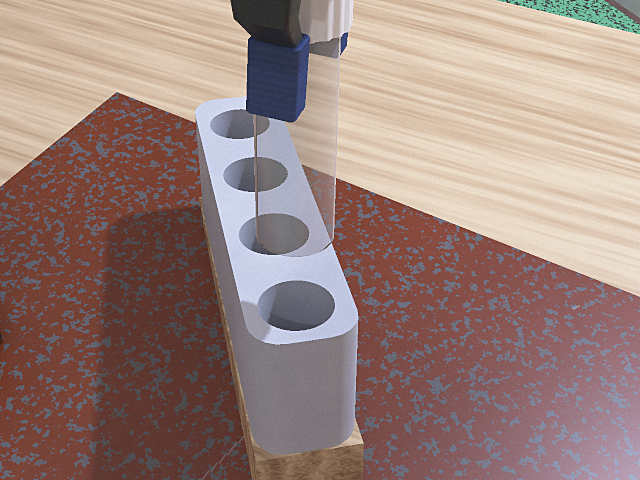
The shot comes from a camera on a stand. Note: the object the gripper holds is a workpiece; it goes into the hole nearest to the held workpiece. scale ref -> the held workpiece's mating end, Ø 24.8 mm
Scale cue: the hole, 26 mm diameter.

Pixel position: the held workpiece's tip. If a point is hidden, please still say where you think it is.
(295, 237)
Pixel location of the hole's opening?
(296, 304)
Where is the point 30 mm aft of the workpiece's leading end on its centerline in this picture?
(295, 153)
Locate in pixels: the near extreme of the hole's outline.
(296, 330)
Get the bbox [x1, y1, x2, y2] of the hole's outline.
[257, 280, 334, 330]
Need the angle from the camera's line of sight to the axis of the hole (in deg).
49.5°
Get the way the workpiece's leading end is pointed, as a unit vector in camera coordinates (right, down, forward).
[-0.02, 0.83, 0.55]
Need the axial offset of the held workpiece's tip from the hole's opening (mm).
28.2 mm
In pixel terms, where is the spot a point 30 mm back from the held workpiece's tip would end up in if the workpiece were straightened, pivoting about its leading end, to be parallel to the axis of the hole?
(293, 156)
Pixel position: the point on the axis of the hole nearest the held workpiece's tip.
(295, 237)
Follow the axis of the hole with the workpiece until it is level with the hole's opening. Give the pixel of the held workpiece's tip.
(296, 304)
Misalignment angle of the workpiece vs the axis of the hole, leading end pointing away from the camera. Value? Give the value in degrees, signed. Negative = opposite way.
-3.0
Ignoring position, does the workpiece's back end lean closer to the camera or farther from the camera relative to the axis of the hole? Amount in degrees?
farther, 3.0°
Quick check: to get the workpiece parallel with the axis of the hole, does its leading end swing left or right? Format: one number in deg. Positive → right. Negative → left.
1.1
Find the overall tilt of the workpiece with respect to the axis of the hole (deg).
3.2°
